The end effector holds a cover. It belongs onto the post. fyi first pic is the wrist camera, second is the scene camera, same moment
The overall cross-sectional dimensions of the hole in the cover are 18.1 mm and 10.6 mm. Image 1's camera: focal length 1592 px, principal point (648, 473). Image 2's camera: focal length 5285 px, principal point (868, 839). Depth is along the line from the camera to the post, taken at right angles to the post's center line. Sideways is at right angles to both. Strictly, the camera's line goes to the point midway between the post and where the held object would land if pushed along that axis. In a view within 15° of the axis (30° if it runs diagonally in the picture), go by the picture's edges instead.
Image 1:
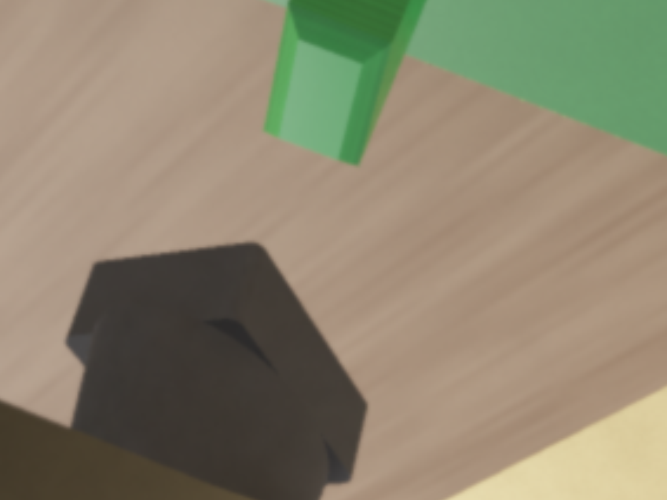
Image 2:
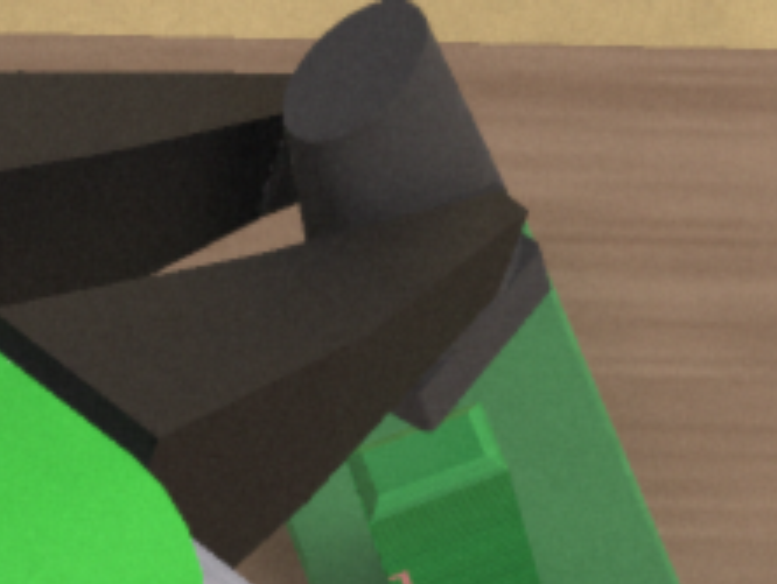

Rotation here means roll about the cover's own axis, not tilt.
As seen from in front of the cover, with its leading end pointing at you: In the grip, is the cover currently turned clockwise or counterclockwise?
Clockwise
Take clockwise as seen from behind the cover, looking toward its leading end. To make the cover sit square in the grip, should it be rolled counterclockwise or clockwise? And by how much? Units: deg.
5.4 degrees clockwise
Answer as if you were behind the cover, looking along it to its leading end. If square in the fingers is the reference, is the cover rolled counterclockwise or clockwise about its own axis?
Counterclockwise
